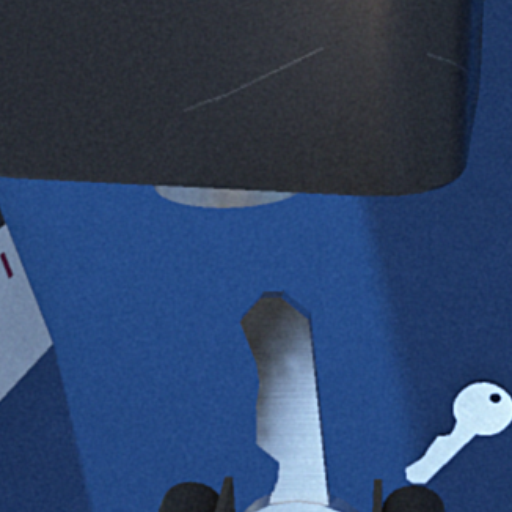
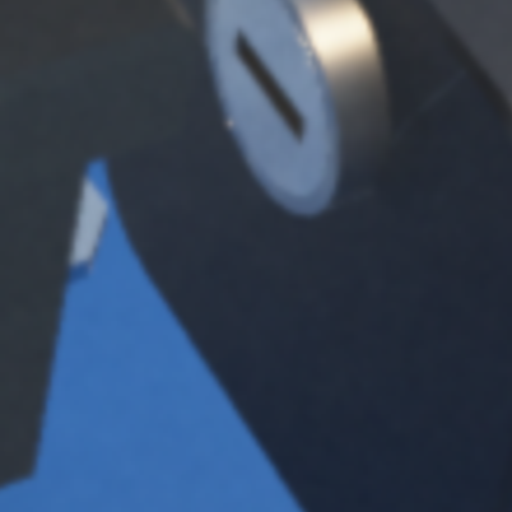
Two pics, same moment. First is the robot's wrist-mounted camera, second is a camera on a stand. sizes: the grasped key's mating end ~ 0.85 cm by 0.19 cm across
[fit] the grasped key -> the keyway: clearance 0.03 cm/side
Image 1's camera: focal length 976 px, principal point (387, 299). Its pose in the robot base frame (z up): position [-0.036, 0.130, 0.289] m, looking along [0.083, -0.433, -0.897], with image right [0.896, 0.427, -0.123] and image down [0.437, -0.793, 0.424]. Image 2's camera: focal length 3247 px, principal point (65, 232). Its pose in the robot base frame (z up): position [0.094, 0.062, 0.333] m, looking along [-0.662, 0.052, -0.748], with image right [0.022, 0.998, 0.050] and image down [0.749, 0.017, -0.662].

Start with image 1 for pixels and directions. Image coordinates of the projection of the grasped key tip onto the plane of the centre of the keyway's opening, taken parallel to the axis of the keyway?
(266, 180)
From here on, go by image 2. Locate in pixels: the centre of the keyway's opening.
(270, 85)
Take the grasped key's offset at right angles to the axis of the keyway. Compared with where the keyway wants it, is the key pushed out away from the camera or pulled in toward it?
Pulled in
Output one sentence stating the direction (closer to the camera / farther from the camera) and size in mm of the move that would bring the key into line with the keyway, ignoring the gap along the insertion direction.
Move it 1.7 mm farther from the camera.
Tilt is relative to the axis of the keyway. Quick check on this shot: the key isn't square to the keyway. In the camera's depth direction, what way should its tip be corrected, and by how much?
Toward the camera, 3°
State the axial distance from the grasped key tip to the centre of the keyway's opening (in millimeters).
14.1
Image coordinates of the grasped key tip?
(96, 201)
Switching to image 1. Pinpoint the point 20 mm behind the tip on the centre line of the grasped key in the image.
(289, 437)
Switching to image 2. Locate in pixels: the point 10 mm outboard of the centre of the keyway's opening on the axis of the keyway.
(129, 131)
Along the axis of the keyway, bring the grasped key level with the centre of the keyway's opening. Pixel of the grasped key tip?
(297, 134)
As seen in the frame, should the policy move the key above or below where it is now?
Above
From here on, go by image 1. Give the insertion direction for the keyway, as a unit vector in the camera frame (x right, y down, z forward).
[0.01, -0.90, -0.43]
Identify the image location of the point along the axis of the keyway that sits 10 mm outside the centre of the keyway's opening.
(237, 263)
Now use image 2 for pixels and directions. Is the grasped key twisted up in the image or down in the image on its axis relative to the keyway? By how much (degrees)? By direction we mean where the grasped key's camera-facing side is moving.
3° down
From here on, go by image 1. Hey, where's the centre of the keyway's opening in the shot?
(232, 181)
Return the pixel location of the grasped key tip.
(272, 294)
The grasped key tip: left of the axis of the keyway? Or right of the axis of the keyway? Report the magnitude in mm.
3.8 mm right
